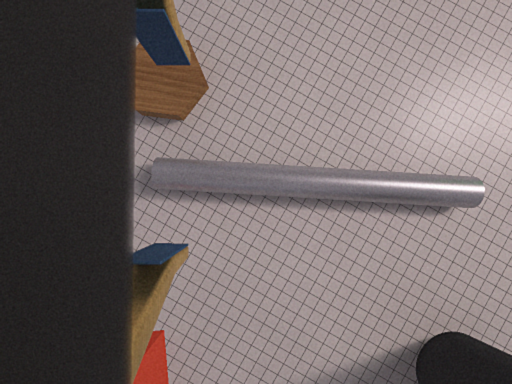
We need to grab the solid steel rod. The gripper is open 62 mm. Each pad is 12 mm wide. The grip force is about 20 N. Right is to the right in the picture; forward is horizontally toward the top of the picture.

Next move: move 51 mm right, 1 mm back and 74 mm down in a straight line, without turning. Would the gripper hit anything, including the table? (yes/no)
no
